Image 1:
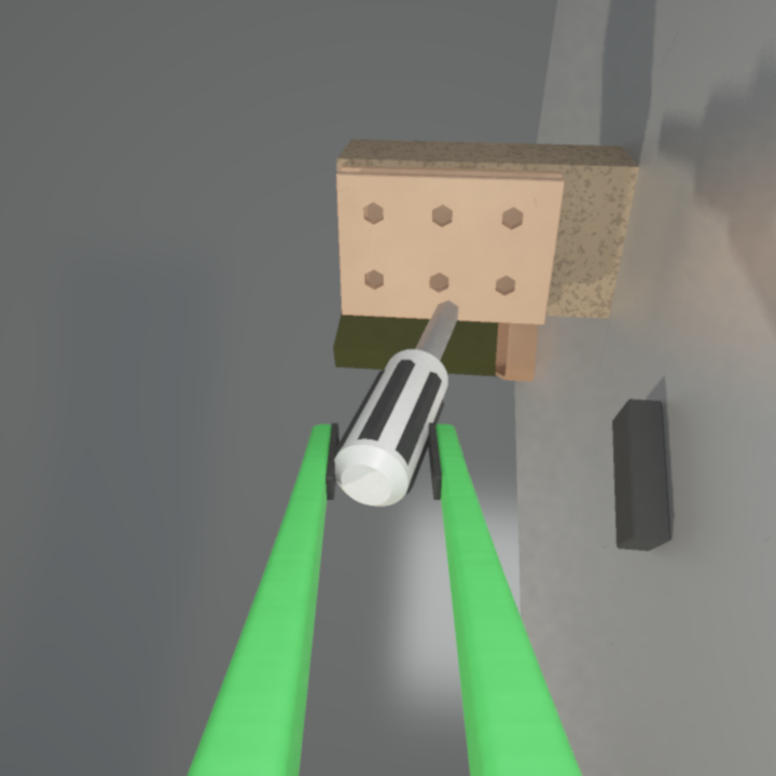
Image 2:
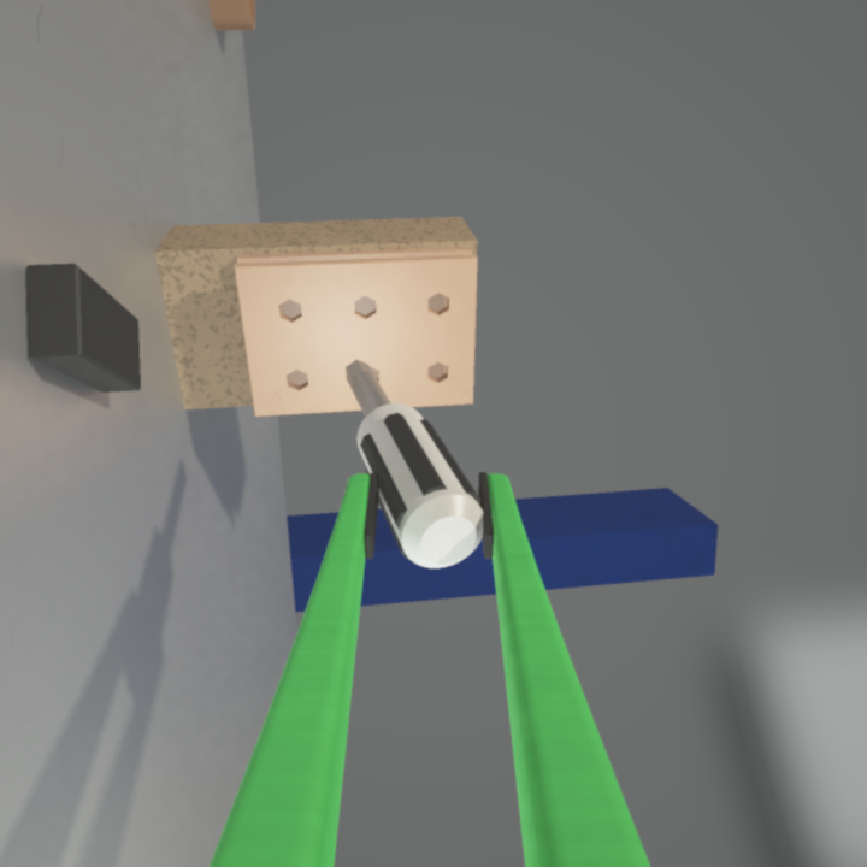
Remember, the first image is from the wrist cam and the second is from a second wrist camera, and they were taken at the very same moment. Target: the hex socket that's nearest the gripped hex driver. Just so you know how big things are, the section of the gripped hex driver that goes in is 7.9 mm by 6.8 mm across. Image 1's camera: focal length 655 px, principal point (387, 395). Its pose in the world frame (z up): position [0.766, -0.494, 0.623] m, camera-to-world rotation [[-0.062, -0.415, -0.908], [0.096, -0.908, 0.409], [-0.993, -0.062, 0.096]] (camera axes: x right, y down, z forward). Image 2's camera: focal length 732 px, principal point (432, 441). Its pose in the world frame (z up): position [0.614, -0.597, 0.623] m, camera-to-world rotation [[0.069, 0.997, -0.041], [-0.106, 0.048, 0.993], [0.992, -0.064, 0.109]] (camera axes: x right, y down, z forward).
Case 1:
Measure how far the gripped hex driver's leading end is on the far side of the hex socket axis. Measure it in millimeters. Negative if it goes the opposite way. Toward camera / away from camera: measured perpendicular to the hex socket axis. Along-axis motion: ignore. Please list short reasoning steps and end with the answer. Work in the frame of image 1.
Image 1: tip at (448, 310), hex socket at (439, 282)
Image 2: tip at (357, 371), hex socket at (365, 307)
Let g be the gap along the axis, d the offset away from image 1's camera, and s the offset to the right in image 1
s ≈ 4.2 mm
In image 1 it looks 8.5 mm out along the axis: 0.39 g + 0.92 d - 0.02 s = 8.5
In image 2 it looks 18.0 mm out along the axis: 0.34 g - 0.93 d - 0.13 s = 18.0
Solving: g = 37.1 mm, d = -6.4 mm
=> -6.4
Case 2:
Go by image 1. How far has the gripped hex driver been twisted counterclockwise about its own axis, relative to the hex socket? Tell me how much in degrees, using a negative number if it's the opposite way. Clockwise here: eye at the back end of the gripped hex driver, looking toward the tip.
0
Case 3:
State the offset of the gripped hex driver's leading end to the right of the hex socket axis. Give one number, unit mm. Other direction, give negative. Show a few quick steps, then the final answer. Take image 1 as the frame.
Tip at (448, 310), hex socket at (439, 282)
Gap along the axis ≈ 37.1 mm
Pushed straight in, it lands at (452, 267)
Its miss has a component of 11.2 px right
Scale that way ≈ 2.67 px/mm
Offset = 11.2 / 2.67 = 4.2 mm
=> +4.2
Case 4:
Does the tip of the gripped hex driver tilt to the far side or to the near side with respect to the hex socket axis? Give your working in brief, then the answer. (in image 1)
Tip at (448, 310)
50 mm back along its center line: (409, 392)
If it were straight, that would be at (441, 391)
The difference has a component of 5.7 px to the far side
At about 3.2 px/mm, that's 5.7 / 3.2 = 1.8 mm
Its back end leans asin(1.8 / 50) = 2° that way, so its tip points to the near side
=> Near side
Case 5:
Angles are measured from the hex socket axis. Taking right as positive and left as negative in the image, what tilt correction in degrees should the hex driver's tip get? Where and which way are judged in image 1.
-10°
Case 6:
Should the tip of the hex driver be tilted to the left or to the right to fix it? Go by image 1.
The tip should be tilted to the left.
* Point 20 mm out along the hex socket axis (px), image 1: (436, 304)
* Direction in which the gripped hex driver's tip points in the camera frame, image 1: [0.28, -0.54, 0.79]
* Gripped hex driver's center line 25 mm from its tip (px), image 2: (376, 406)
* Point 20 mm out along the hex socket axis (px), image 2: (368, 329)
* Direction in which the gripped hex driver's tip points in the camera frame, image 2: [-0.29, -0.46, 0.84]
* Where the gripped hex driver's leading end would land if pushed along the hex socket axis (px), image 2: (352, 325)
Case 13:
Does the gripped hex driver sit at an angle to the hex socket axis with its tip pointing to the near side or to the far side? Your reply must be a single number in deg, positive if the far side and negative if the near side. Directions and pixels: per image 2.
+1
